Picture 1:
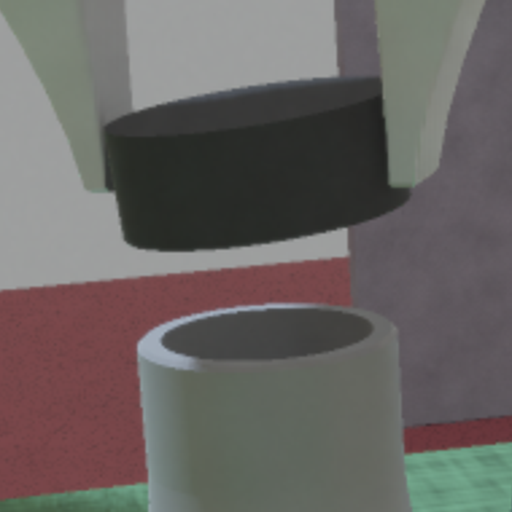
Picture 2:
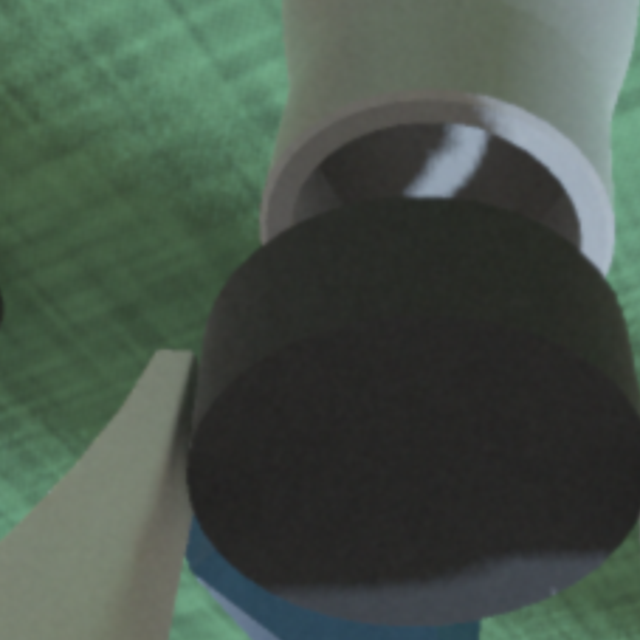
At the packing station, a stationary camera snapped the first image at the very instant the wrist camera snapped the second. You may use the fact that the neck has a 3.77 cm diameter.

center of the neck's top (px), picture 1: (267, 333)
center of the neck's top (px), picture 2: (435, 243)
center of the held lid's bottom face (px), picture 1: (267, 217)
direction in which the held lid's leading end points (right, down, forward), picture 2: [-0.02, -0.67, 0.74]
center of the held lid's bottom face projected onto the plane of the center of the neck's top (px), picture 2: (427, 253)
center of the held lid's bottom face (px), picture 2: (416, 363)
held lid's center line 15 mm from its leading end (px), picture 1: (250, 112)
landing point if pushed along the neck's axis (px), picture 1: (275, 331)
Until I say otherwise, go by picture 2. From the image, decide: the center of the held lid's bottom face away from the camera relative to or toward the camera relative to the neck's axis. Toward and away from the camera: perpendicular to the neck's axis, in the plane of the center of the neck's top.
away
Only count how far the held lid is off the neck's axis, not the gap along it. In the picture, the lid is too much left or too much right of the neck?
Too much left
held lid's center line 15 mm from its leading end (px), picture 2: (419, 478)
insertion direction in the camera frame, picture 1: [0.05, 0.94, 0.35]
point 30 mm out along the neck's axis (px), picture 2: (413, 454)
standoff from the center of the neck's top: 16.8 mm
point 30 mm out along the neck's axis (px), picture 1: (252, 126)
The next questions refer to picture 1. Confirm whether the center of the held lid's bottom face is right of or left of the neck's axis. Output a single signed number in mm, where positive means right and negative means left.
+1.3
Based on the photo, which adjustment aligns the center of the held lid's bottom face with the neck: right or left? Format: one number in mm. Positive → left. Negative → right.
+1.3
